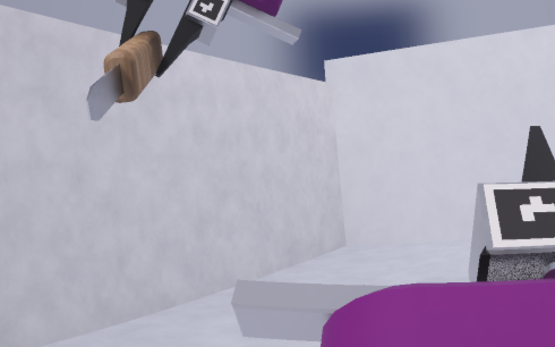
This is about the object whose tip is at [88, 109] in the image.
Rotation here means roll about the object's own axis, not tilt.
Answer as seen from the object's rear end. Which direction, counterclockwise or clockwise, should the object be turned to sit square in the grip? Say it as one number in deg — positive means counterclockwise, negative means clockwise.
31
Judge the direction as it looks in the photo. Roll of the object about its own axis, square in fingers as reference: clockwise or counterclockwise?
counterclockwise
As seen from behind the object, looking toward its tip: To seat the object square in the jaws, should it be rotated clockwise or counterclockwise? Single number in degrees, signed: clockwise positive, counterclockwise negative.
-31
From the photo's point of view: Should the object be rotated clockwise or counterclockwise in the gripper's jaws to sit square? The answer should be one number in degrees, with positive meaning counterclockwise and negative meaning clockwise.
-31
